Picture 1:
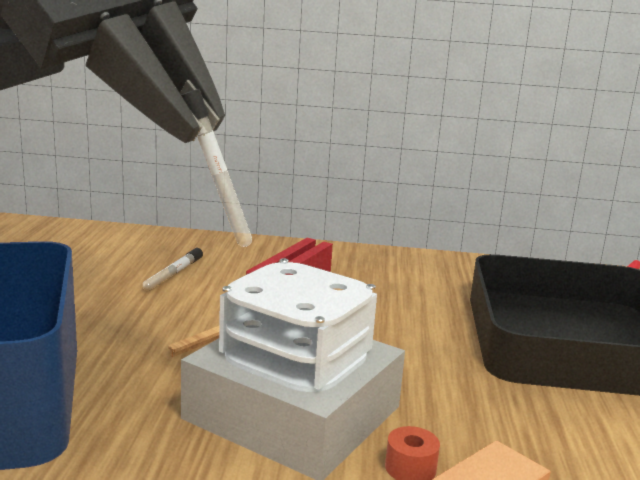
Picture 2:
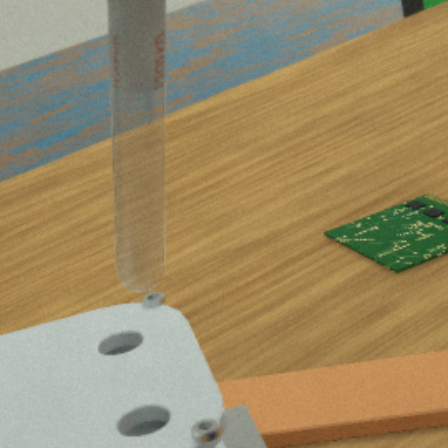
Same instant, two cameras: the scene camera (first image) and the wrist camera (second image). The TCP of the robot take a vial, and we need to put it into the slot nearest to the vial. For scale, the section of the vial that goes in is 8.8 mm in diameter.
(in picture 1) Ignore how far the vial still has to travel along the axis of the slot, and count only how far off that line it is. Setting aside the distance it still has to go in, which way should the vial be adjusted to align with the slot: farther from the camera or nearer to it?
Farther
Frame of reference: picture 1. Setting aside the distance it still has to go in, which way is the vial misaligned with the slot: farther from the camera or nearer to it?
Nearer
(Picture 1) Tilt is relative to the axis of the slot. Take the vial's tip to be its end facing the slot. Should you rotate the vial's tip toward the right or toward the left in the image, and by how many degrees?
Toward the left, 21°
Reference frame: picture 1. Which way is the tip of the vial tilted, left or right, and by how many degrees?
Right, 21 degrees
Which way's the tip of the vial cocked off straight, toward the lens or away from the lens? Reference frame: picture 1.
Toward
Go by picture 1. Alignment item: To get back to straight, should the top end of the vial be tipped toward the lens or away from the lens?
The top end should be tipped 5° toward the lens.
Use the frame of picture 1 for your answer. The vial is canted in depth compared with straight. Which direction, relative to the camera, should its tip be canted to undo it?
Away from the camera
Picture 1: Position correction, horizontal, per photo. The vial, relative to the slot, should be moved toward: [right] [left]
Right
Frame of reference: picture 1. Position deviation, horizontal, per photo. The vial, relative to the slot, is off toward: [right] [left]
Left
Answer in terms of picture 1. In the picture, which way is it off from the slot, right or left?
left
